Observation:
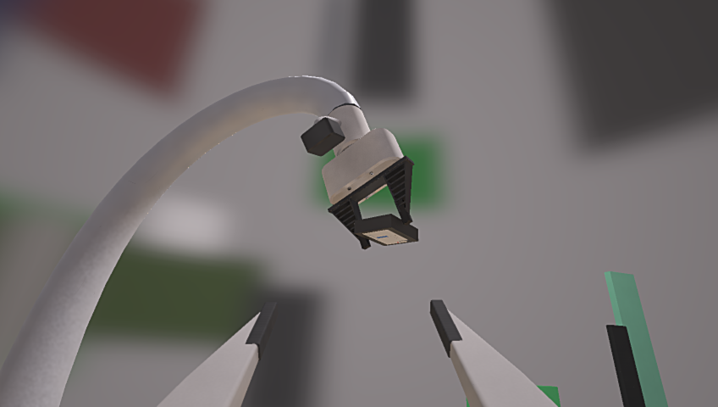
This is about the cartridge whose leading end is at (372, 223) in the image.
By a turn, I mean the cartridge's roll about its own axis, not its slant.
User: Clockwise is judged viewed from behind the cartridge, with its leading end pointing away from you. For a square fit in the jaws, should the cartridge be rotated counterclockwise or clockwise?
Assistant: clockwise
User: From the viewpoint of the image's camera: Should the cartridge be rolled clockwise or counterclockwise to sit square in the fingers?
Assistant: counterclockwise
